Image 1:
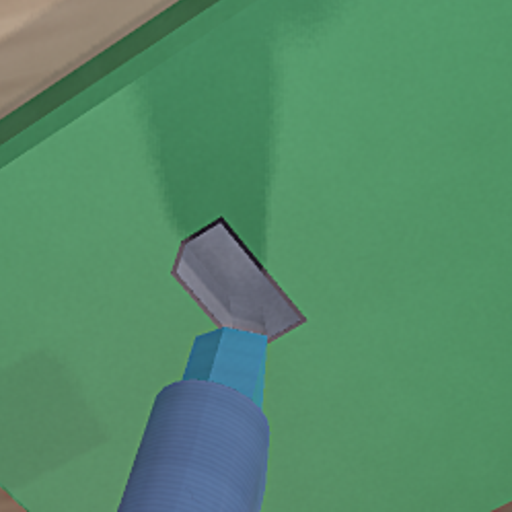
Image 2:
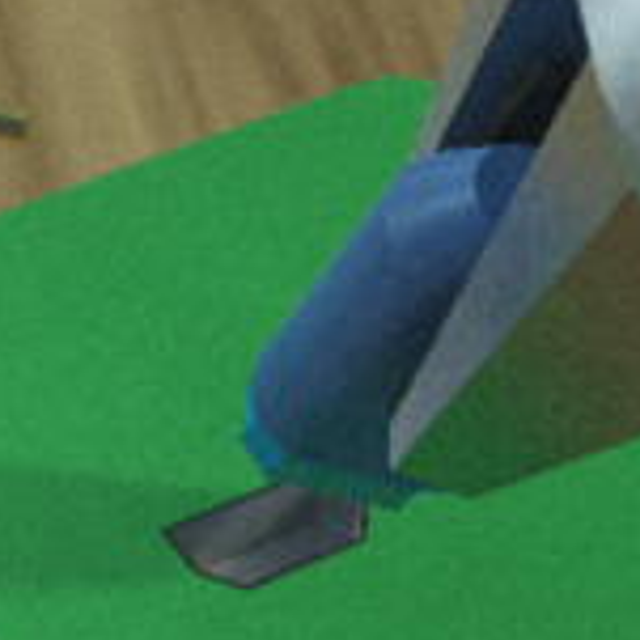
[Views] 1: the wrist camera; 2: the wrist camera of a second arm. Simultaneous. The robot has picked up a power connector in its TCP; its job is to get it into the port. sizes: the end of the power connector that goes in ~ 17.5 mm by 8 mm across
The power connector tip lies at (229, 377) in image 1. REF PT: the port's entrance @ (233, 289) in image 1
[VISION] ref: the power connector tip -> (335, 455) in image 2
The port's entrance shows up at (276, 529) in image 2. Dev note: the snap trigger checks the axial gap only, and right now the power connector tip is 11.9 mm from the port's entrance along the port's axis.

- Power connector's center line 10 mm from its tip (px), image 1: (208, 454)
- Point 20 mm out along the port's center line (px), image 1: (245, 407)
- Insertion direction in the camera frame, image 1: [-0.04, -0.38, 0.92]
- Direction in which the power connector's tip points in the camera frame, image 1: [0.24, -0.54, 0.81]
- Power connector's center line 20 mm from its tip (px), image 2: (426, 355)
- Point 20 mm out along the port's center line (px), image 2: (314, 378)
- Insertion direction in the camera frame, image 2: [0.00, 0.64, 0.77]
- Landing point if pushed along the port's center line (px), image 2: (311, 542)
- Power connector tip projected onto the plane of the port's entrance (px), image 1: (223, 310)

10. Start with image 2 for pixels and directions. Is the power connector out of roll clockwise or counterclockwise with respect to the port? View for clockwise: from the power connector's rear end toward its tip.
Clockwise

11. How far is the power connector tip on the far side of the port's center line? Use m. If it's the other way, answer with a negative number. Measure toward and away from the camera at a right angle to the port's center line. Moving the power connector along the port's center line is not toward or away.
-0.0005

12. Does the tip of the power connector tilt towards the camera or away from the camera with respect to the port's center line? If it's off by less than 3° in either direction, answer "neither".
Away

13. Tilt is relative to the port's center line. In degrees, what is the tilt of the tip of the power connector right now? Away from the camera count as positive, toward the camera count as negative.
+14.3°

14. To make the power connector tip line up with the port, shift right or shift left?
Left

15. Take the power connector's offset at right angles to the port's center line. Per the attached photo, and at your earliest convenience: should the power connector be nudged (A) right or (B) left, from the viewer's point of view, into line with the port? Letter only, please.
B

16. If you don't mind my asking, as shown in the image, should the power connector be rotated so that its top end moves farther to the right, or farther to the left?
Its top end should move 13.8° farther to the left.

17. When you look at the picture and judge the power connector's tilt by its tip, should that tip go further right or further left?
The tip should go further right.

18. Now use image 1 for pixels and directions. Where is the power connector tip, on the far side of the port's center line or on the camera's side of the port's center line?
Far side

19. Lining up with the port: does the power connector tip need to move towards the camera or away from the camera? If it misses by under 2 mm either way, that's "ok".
Towards
